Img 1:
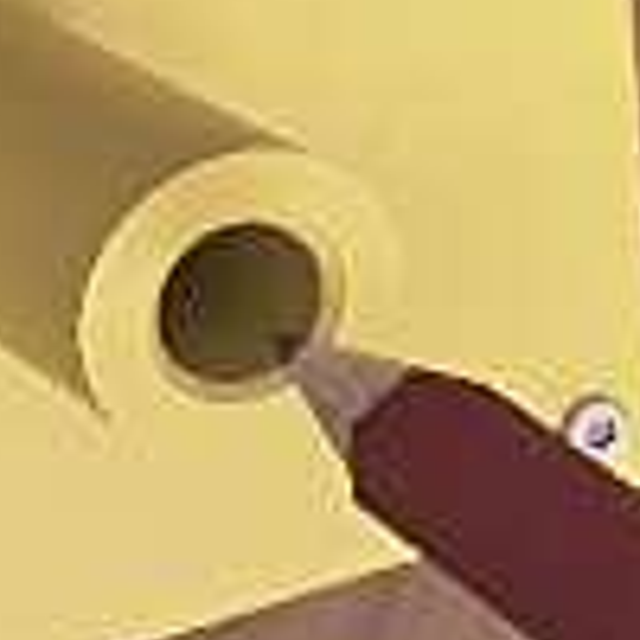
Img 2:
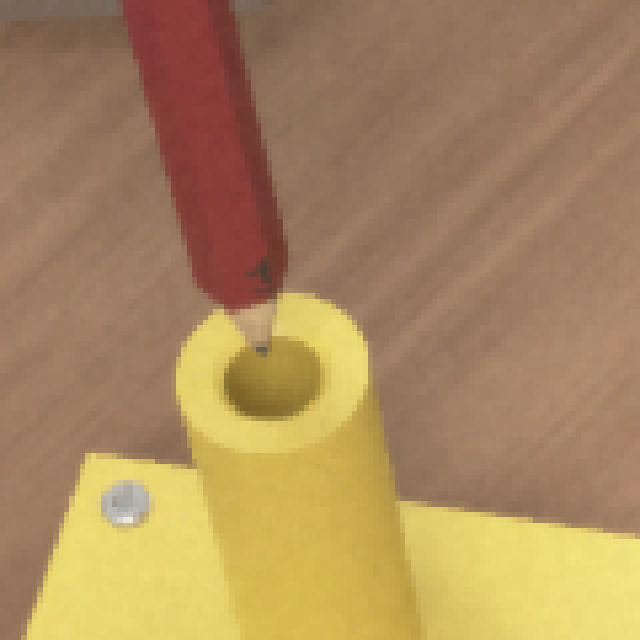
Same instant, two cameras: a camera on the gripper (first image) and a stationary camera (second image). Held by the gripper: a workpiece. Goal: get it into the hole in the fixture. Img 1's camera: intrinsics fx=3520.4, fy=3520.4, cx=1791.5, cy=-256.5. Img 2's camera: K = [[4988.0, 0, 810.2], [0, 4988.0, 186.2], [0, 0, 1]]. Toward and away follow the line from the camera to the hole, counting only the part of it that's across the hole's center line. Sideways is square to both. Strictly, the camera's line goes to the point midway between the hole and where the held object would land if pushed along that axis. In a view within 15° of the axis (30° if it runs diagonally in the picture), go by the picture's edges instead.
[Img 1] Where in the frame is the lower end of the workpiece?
(278, 338)
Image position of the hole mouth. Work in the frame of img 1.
(247, 306)
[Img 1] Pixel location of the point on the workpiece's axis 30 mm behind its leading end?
(589, 565)
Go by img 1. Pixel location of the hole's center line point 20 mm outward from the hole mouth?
(419, 408)
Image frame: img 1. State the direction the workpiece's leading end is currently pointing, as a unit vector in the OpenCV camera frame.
[-0.74, -0.23, 0.63]
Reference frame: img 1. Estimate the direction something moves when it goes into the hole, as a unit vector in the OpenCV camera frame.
[-0.71, -0.13, 0.69]
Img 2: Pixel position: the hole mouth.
(272, 372)
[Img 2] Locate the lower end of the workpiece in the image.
(263, 351)
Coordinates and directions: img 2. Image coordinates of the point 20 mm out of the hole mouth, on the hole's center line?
(241, 235)
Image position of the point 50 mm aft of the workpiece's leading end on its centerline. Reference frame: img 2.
(187, 48)
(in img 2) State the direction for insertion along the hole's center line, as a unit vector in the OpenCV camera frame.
[0.04, 0.59, 0.81]
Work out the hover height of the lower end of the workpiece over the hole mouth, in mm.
4.0 mm
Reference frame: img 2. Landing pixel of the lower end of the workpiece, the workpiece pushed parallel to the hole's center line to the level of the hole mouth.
(269, 378)
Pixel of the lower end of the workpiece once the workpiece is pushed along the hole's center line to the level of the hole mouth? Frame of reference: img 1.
(246, 319)
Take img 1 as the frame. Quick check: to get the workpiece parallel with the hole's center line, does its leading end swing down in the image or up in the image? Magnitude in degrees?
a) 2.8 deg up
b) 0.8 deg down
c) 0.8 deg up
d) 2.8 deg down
d
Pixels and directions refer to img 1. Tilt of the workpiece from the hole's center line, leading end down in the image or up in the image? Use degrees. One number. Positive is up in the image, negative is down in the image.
+2.8
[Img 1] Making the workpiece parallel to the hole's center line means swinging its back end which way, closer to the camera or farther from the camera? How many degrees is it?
Closer, 6.5 deg
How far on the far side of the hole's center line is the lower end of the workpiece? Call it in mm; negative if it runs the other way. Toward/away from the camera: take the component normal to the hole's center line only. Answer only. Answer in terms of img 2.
-0.5
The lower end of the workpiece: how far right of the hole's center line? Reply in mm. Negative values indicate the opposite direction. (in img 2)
-0.4
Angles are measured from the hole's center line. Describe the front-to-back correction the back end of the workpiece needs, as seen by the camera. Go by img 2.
Leaning away from the camera
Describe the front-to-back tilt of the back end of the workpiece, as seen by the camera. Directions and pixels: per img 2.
Leaning toward the camera
